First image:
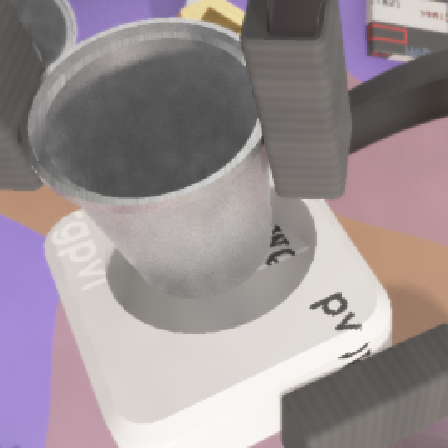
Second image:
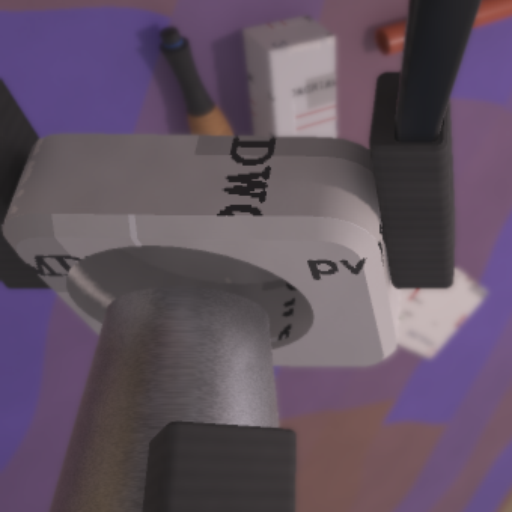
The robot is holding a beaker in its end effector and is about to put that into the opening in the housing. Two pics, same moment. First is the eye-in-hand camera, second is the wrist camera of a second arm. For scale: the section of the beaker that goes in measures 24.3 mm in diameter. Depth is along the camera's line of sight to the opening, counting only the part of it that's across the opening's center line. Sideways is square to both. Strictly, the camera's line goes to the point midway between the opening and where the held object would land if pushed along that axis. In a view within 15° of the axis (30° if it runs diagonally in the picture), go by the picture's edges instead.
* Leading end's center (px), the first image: (203, 238)
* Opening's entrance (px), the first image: (212, 244)
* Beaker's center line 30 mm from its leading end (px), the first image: (161, 132)
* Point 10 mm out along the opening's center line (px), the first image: (202, 208)
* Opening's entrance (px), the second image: (195, 306)
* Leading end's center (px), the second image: (190, 318)
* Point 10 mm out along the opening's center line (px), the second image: (182, 364)
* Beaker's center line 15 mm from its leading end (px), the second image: (182, 409)
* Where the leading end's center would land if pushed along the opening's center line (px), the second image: (191, 309)
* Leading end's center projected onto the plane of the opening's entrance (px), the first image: (205, 244)

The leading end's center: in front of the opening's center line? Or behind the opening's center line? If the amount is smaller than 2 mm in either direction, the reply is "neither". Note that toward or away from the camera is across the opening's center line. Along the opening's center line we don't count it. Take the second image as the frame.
neither

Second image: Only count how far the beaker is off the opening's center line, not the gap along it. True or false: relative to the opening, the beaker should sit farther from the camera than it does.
False

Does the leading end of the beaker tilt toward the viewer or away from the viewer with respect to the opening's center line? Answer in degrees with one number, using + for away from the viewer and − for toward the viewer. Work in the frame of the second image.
-2

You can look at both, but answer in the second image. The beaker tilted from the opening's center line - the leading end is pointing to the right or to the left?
Left

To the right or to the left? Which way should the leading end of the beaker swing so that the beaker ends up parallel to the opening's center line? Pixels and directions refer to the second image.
Right

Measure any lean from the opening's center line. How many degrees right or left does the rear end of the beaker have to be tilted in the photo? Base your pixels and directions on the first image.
3° right.

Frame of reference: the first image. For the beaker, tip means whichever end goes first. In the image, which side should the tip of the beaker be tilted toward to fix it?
Left
